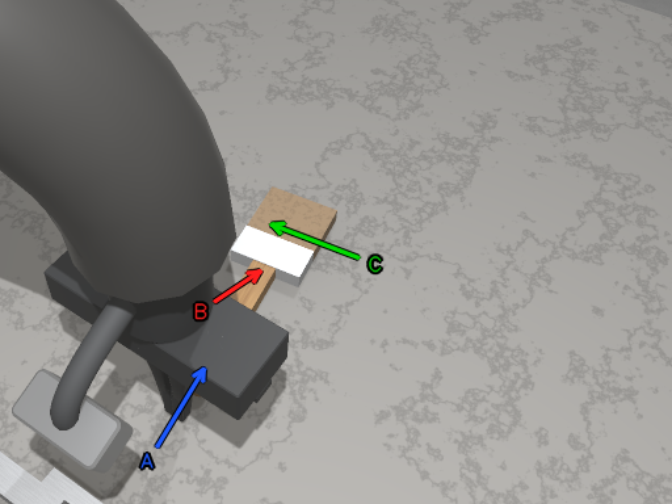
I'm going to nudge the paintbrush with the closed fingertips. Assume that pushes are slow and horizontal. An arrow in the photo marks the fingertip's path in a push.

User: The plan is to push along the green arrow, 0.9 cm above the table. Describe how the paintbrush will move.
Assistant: It slides, and turns counterclockwise by about 25° (seen from above).
